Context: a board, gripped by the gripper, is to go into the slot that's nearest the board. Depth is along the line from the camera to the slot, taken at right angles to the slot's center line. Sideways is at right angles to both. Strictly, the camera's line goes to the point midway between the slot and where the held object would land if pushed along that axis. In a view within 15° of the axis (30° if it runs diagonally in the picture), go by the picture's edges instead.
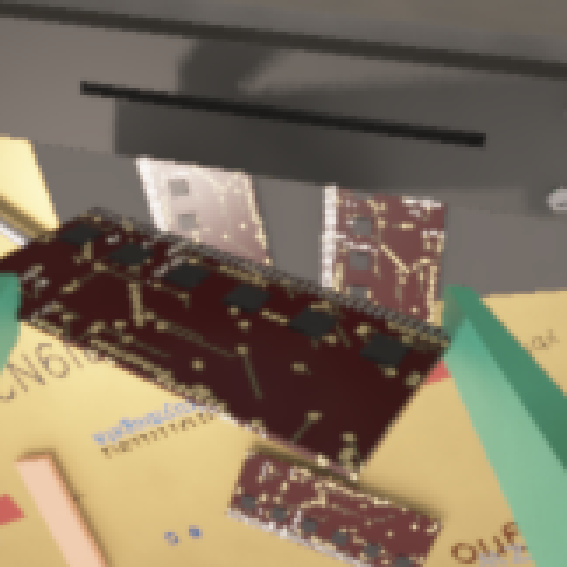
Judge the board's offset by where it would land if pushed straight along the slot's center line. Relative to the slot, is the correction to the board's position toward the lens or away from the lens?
Toward the lens
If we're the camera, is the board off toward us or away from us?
away from us
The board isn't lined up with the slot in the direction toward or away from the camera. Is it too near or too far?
Too far
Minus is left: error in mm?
12 mm
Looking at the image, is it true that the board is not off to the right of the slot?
No
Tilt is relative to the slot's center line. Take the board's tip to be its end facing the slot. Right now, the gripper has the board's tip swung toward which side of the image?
Right
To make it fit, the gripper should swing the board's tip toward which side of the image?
Left
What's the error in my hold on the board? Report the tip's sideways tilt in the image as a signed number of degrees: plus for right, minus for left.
17.5°
